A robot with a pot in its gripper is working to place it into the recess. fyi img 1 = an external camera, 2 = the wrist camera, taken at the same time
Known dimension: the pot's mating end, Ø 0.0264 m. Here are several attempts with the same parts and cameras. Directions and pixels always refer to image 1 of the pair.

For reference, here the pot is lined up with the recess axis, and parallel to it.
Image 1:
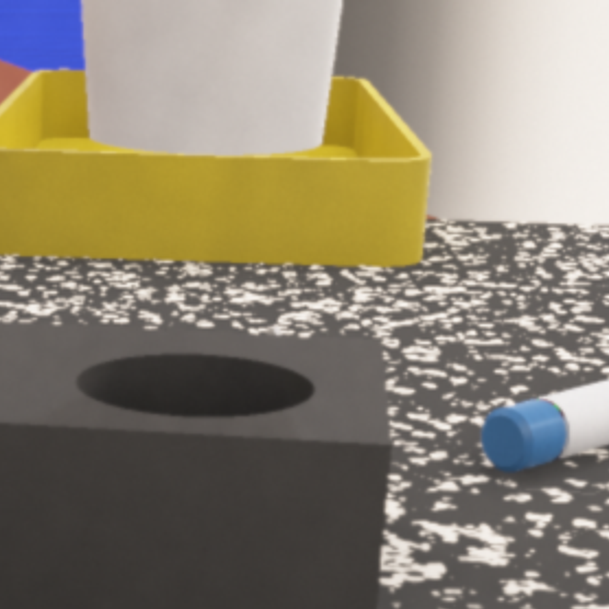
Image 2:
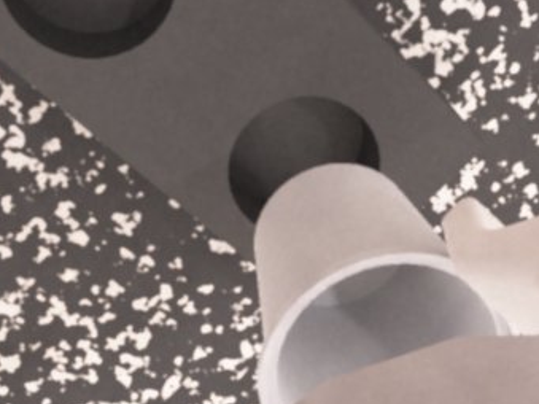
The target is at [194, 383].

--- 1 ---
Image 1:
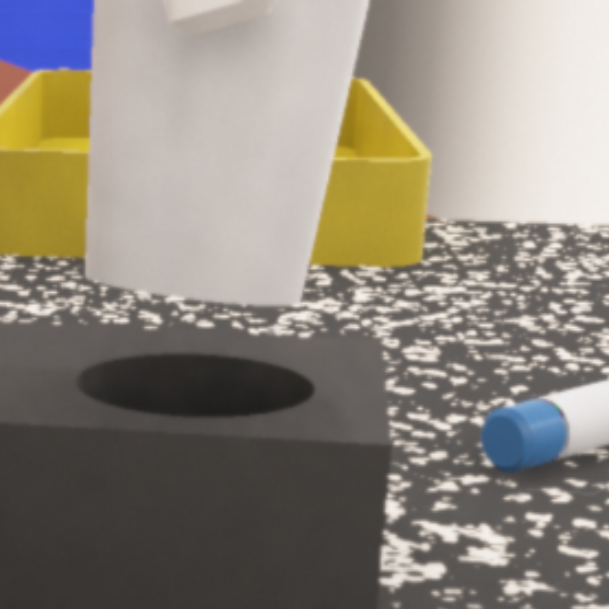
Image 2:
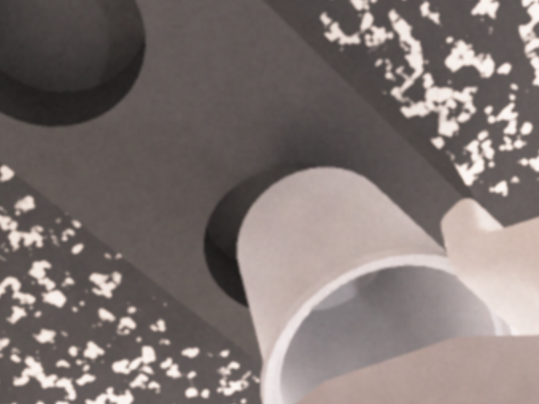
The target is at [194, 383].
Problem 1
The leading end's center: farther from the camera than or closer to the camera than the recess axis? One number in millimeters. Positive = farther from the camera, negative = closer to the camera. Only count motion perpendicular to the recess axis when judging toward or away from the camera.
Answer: 6.6
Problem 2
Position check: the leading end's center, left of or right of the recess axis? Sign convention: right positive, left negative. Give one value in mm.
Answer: -0.8
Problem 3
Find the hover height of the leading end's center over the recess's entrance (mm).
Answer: 10.1 mm

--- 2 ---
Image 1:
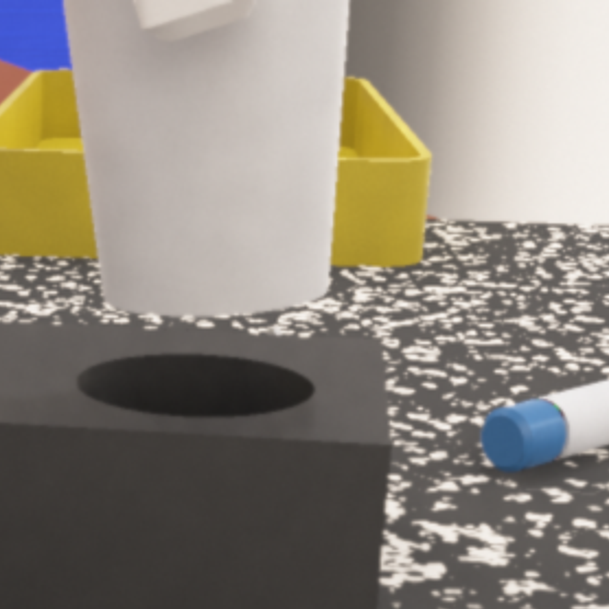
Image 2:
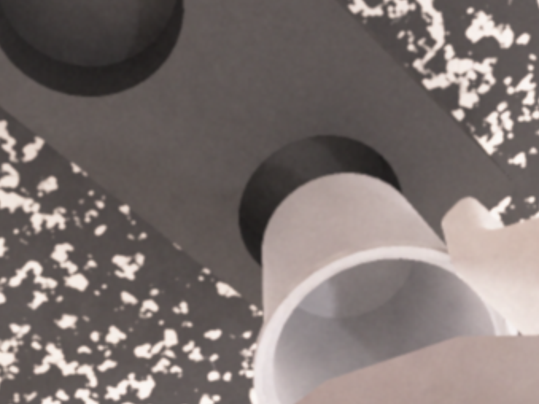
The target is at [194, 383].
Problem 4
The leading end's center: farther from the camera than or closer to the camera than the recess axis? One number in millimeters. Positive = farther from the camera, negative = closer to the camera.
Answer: -0.1
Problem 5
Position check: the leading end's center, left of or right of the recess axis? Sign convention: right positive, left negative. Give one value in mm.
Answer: 2.0
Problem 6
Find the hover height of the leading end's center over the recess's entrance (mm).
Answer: 11.1 mm

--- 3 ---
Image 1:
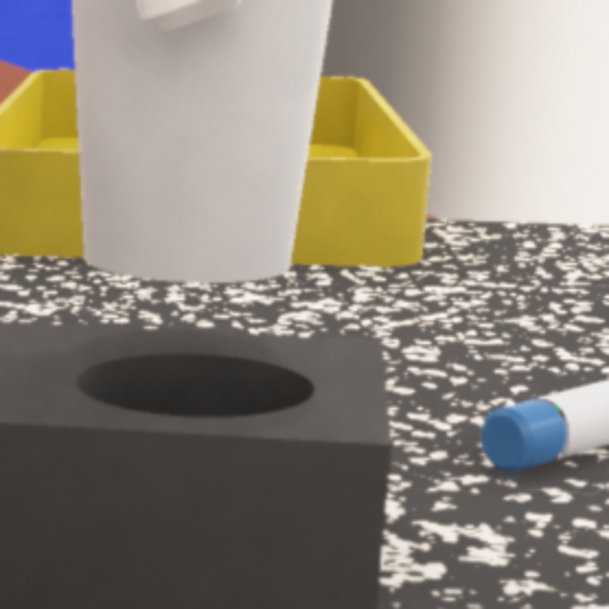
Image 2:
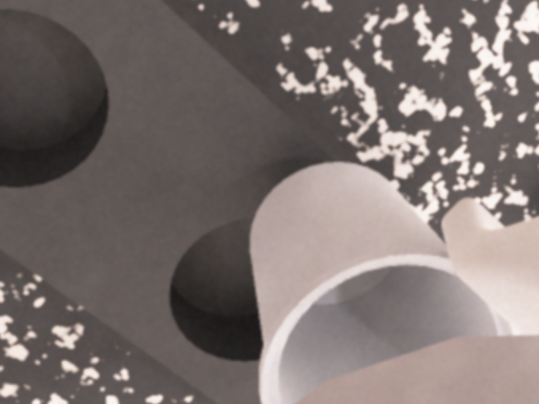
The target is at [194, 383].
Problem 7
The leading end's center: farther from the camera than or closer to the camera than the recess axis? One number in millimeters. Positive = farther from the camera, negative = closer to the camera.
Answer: 19.2
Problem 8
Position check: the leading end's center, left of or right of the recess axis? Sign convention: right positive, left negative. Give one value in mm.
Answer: -1.6
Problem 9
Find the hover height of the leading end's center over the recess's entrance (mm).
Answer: 10.9 mm

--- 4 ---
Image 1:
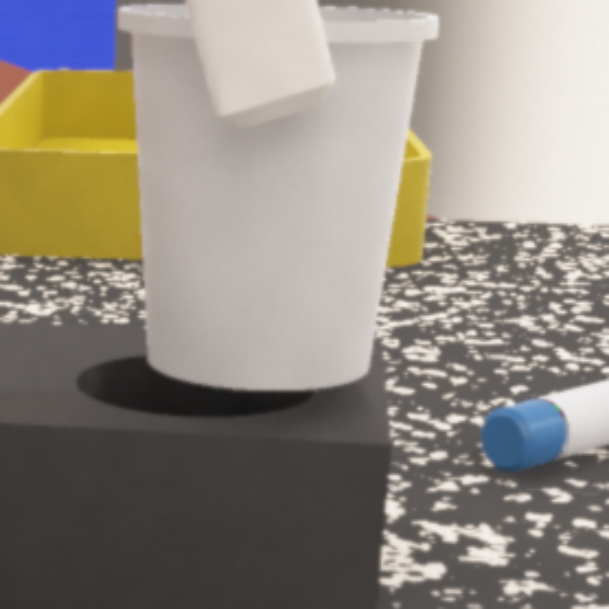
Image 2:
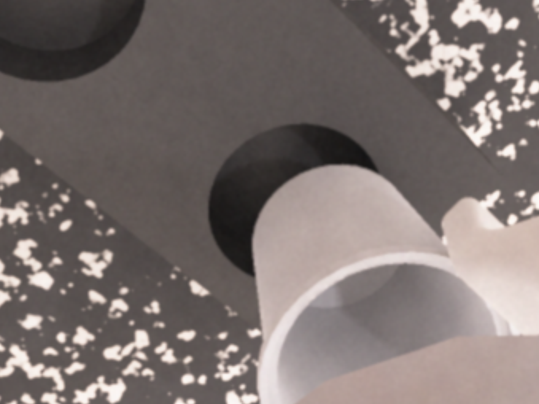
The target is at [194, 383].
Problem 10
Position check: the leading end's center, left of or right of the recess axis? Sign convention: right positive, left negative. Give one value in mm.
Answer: 7.4
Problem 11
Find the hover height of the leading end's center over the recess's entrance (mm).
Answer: 2.9 mm

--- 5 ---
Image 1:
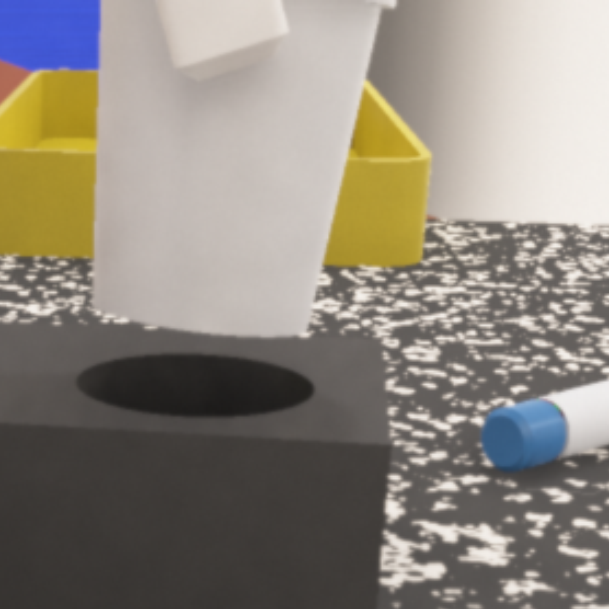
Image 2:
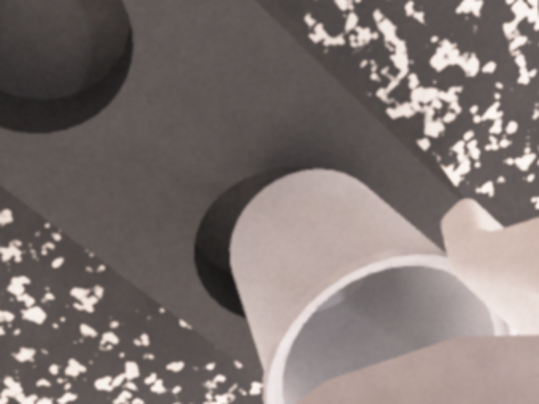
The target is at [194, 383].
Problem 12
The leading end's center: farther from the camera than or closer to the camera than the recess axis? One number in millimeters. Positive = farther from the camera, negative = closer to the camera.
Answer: 5.5
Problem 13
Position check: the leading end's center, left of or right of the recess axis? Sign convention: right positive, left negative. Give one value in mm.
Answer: 0.2
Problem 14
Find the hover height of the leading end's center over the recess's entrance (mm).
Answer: 7.0 mm
